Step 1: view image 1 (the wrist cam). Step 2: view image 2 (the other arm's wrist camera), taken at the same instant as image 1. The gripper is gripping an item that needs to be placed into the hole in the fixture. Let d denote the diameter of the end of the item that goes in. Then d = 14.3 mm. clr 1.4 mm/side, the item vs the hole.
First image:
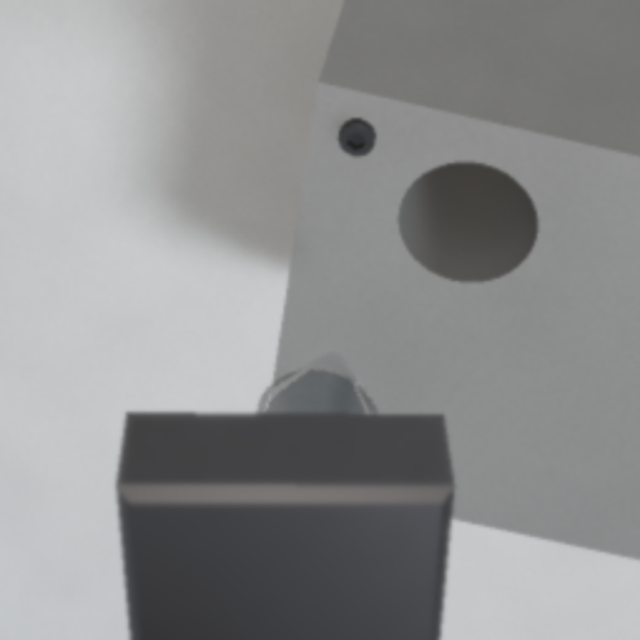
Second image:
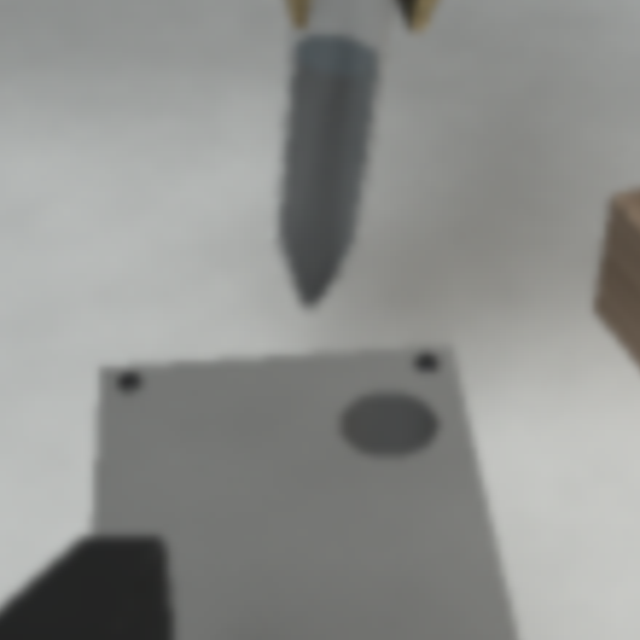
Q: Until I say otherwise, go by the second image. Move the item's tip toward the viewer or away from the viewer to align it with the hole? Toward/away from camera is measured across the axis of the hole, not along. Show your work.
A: The second image: tip at (308,305), hole at (388,423)
The first image: tip at (333,364), hole at (467,224)
Let g be the gap along the axis, d the offset away from the second image's camera, and s the offset to the right in the second image
s ≈ -13.2 mm
In the second image it looks 19.6 mm out along the axis: 0.75 g + 0.66 d + 0.03 s = 19.6
In the first image it looks -13.1 mm across the axis (right is positive): -0.99 d + 0.15 s = -13.1
Solving: g = 16.8 mm, d = 11.2 mm
Final answer: Toward
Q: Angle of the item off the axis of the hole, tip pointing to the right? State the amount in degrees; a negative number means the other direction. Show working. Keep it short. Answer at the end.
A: Tip at (308,305)
30 mm back along its center line: (327,139)
If it were straight, that would be at (300,139)
The difference has a component of 27.0 px to the right
At about 6.66 px/mm, that's 27.0 / 6.66 = 4.1 mm
Its tail end leans asin(4.1 / 30) = 8° that way, so its tip points to the left
Final answer: -8
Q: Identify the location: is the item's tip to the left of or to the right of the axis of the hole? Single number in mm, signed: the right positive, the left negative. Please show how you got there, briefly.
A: Tip at (308,305), hole at (388,423)
Gap along the axis ≈ 16.6 mm
Pushed straight in, it lands at (312,382)
Its miss has a component of 75.2 px to the left
Scale that way ≈ 5.72 px/mm
Offset = 75.2 / 5.72 = 13.1 mm
Final answer: -13.1
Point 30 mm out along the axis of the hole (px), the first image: (442,381)
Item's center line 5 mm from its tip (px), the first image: (327,387)
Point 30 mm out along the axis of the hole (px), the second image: (389,276)
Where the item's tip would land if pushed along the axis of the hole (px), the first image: (353,282)
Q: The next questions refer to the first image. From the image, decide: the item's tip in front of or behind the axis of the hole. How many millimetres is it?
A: 12.1 mm behind
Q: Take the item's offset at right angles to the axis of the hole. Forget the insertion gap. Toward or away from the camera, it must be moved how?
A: Toward the camera
